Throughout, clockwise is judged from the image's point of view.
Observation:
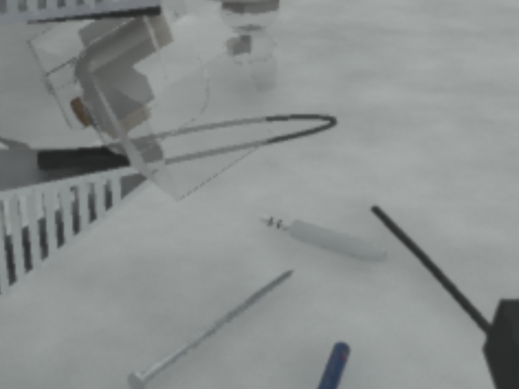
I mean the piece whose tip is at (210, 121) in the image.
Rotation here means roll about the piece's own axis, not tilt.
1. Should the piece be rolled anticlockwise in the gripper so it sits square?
No
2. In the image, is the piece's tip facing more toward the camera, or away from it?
Toward
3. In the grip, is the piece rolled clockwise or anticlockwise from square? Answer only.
Anticlockwise
